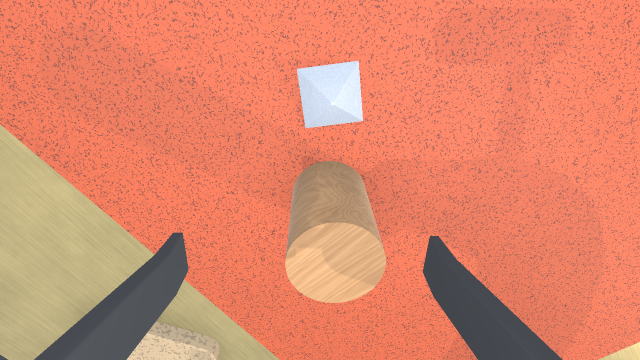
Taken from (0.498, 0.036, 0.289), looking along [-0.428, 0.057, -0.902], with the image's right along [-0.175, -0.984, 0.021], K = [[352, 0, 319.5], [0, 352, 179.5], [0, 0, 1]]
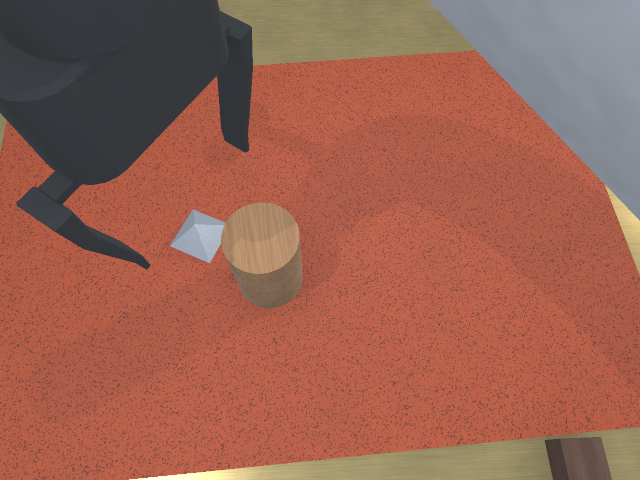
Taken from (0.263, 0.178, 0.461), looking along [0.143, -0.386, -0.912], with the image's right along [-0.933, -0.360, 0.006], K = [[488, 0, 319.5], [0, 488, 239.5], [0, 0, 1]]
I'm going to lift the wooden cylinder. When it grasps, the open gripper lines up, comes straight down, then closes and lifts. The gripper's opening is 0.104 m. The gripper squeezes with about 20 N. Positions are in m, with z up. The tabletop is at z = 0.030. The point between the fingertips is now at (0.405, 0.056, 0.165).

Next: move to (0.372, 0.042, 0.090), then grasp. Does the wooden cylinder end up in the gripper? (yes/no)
yes

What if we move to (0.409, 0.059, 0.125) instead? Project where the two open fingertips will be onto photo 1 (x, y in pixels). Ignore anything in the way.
(202, 200) and (398, 203)

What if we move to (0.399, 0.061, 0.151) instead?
(189, 246) and (408, 248)

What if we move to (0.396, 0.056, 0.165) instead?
(193, 269) and (426, 271)

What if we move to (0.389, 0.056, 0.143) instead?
(210, 251) and (415, 254)

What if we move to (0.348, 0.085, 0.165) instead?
(167, 351) and (373, 352)

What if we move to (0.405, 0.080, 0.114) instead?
(173, 203) and (357, 206)

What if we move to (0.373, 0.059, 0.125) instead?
(221, 254) and (402, 256)

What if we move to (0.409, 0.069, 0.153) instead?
(162, 234) and (389, 237)
